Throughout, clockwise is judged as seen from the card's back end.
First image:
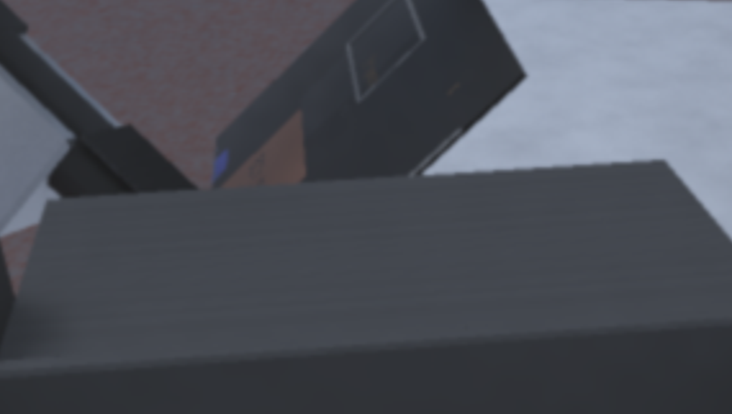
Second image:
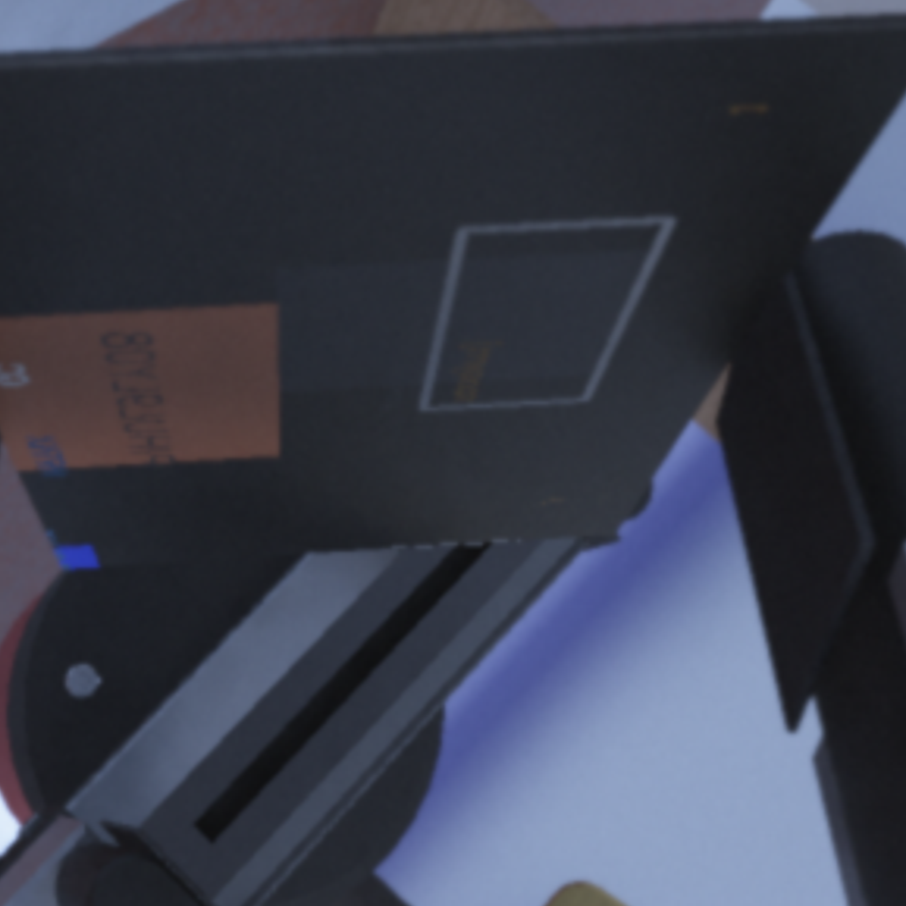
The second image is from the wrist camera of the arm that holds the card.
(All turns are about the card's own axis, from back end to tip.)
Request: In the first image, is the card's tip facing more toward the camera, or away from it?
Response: Toward
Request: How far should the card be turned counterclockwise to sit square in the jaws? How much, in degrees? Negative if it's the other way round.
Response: -4
